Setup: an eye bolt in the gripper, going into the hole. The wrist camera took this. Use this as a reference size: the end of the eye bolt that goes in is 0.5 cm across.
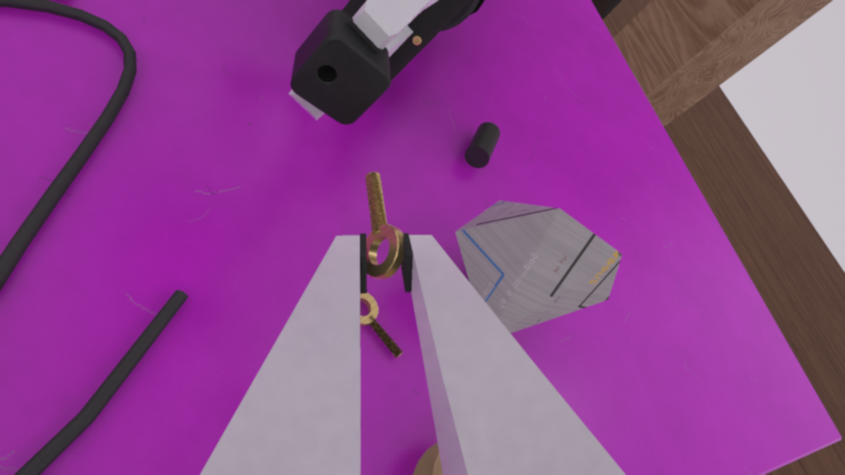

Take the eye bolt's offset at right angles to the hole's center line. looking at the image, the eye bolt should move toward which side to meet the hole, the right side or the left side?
the left side

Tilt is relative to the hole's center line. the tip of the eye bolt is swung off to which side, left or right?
left

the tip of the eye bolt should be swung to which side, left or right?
right

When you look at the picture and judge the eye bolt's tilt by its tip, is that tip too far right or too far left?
The tip is too far left.

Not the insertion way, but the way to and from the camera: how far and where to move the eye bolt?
28.2 mm closer to the camera

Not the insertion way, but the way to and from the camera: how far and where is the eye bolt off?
28.2 mm too far from the camera

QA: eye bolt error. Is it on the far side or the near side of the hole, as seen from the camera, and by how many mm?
Far side, 28.2 mm

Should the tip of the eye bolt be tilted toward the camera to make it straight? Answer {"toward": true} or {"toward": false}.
{"toward": false}

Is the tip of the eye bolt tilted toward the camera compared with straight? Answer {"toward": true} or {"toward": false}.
{"toward": true}
